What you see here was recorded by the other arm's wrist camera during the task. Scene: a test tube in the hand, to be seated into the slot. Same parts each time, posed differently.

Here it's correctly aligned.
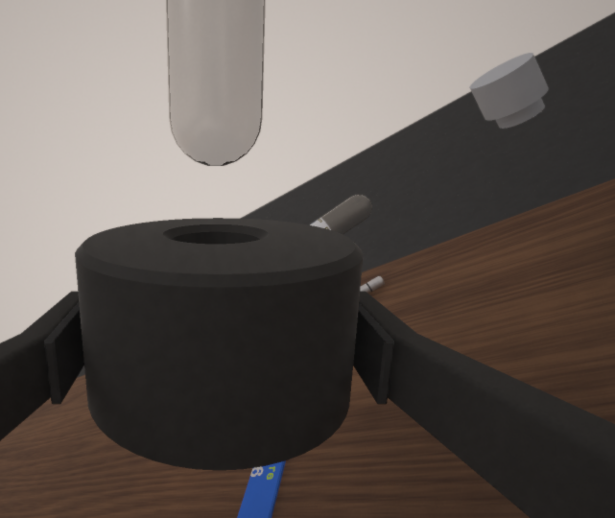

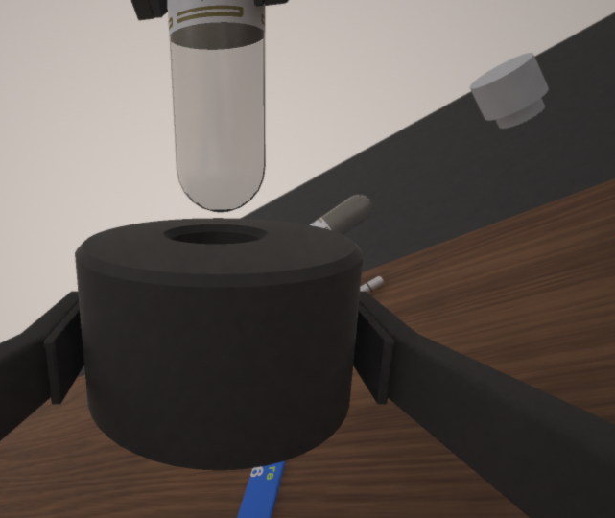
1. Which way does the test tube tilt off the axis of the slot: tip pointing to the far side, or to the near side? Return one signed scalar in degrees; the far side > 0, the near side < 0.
-1
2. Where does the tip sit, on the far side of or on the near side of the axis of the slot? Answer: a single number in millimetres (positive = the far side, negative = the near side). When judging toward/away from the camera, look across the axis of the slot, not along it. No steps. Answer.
+1.5
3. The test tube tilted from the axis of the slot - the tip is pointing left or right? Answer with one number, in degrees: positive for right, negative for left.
+2

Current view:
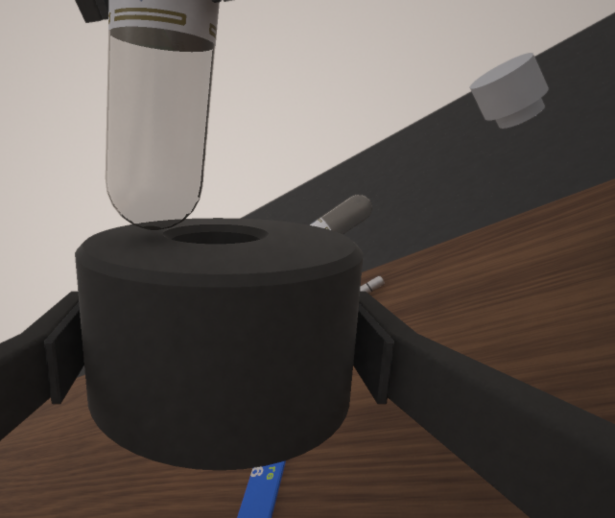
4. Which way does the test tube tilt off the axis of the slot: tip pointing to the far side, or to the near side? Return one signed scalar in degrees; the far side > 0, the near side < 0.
+3
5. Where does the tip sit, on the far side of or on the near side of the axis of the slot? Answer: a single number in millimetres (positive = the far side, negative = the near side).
-6.1
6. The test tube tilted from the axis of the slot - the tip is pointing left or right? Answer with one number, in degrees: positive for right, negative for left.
-6

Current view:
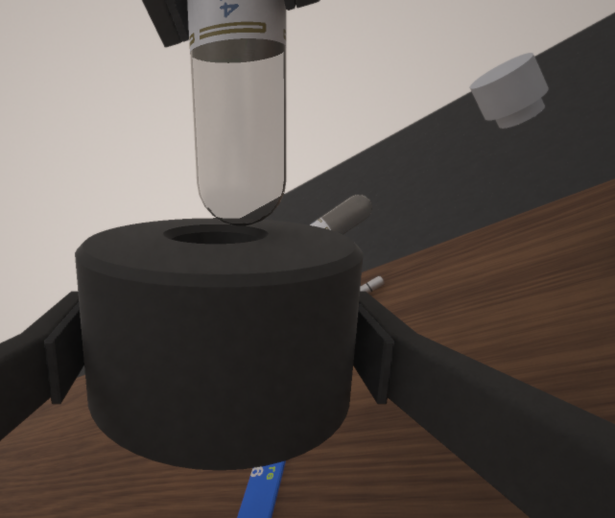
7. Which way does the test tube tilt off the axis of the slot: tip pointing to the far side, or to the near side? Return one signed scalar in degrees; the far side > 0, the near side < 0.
-1
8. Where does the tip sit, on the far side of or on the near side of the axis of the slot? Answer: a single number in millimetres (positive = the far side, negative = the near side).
+0.6
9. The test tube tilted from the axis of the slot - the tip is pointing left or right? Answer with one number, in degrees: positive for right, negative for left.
+2

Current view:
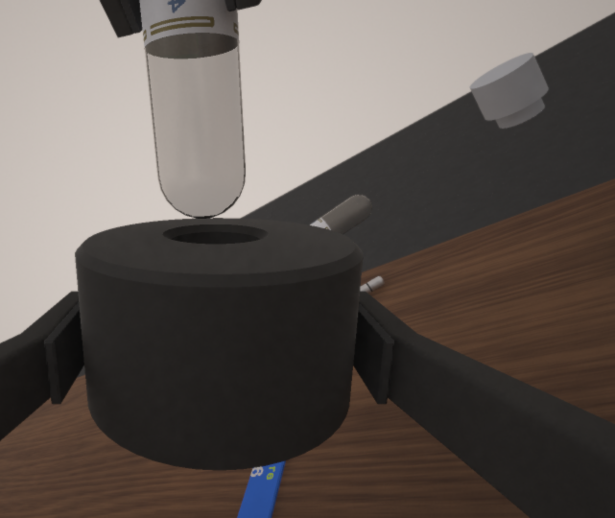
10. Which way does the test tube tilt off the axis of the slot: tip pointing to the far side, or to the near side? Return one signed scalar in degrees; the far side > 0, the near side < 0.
-1
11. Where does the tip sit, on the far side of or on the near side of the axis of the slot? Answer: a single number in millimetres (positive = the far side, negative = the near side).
+2.4
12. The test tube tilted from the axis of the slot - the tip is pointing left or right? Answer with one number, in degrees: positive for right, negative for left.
+4

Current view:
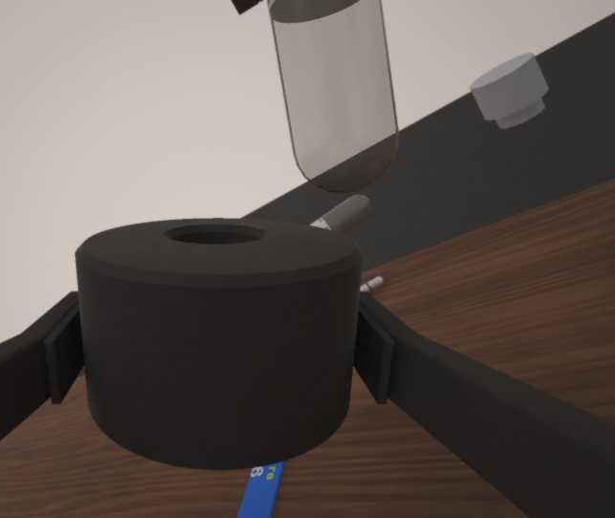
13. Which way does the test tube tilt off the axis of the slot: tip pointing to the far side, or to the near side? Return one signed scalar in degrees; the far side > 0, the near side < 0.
-4
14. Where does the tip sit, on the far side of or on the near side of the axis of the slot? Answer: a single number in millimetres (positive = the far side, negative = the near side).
-7.3
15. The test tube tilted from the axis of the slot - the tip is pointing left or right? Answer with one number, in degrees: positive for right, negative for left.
+12

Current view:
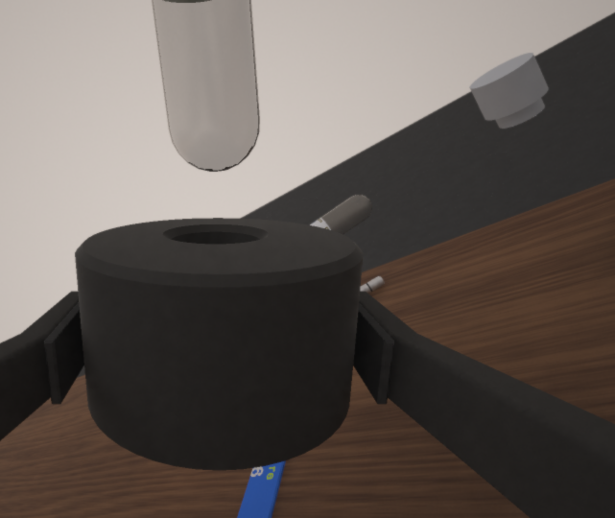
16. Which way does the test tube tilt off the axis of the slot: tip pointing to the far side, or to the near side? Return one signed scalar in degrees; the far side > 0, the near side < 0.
+2
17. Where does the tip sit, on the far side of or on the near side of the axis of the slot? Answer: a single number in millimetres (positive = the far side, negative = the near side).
+1.8
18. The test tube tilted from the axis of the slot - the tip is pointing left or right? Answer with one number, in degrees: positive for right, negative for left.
+6
